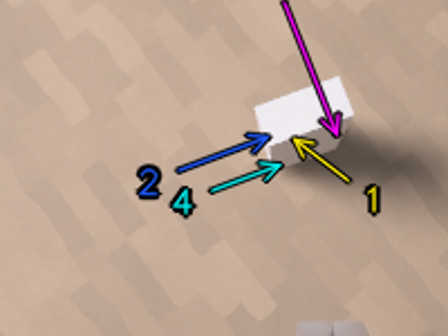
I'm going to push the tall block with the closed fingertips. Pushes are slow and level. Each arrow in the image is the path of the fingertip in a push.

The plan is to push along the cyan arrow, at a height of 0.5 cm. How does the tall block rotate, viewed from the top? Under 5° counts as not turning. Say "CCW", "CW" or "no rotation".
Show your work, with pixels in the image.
The push goes from (211, 190) to (279, 165).
In the image, it goes mostly right.
The center of mass is at (301, 131). Projected to the push's height, it's at (299, 144).
The push's line passes below the center of mass.
Pushing right, below the center of mass, turns it counterclockwise.
Answer: CCW
